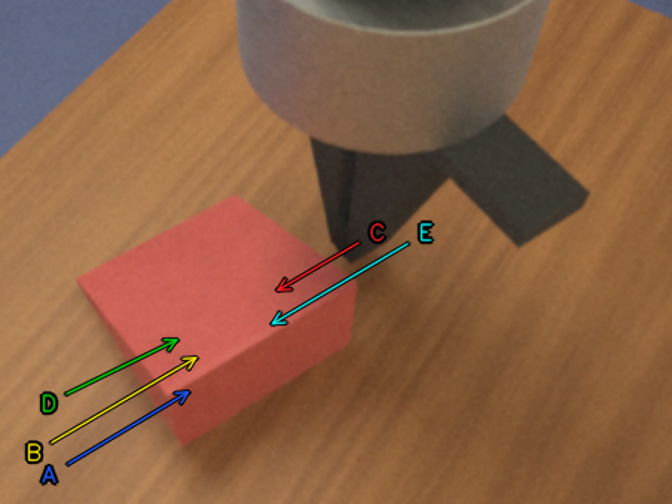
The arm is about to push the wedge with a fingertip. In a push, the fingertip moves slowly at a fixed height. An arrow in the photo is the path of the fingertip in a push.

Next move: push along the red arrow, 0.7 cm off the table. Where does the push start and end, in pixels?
From (358, 242) to (277, 290)

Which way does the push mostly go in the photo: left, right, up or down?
left

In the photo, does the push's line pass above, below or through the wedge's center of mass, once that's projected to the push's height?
Through it

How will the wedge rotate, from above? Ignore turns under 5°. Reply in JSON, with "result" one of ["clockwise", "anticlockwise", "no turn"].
{"result": "no turn"}
